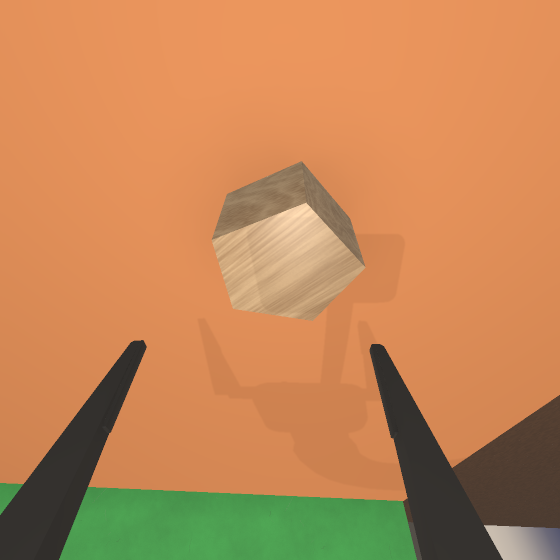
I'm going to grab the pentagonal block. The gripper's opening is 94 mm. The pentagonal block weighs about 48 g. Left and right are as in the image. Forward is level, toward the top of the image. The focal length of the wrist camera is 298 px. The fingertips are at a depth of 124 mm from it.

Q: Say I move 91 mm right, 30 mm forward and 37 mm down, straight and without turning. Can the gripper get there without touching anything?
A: No

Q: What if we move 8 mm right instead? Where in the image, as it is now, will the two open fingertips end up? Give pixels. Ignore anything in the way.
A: (164, 343) and (389, 347)

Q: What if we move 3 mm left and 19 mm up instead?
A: (118, 385) and (372, 389)
